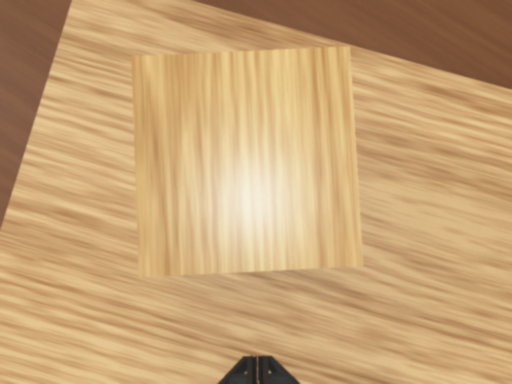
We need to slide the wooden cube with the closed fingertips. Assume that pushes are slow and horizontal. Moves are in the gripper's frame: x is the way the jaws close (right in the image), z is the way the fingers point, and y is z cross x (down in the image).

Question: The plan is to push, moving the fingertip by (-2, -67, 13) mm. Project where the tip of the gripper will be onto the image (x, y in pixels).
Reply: (247, 189)

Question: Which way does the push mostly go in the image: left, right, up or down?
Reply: up

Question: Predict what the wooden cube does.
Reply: It slides along with almost no turn.
